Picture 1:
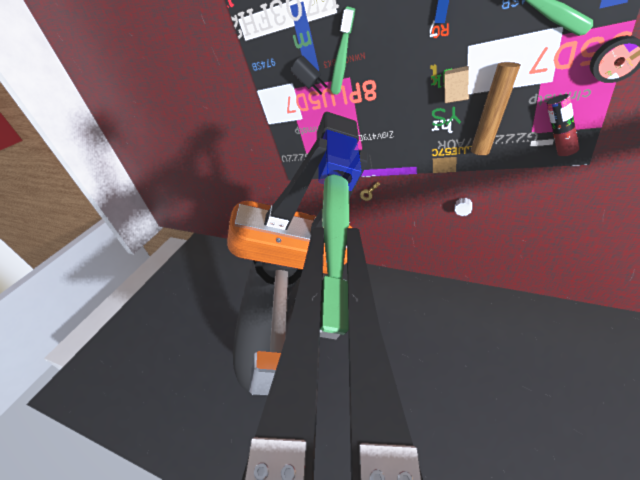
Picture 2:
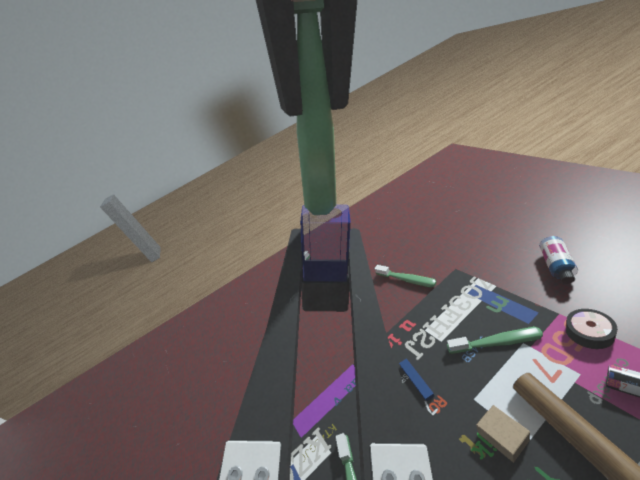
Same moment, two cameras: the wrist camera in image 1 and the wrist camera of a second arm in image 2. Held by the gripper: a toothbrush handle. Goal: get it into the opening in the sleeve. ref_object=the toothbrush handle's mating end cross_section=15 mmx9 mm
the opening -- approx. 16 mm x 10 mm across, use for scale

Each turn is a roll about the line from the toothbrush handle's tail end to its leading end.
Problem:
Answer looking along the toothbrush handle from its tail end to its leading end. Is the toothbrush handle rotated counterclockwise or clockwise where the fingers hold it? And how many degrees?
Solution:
Clockwise, 18°
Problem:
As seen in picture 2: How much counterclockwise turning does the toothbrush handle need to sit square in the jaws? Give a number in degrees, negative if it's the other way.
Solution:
18
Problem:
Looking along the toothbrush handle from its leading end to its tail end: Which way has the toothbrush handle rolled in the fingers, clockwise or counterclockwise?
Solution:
Counterclockwise
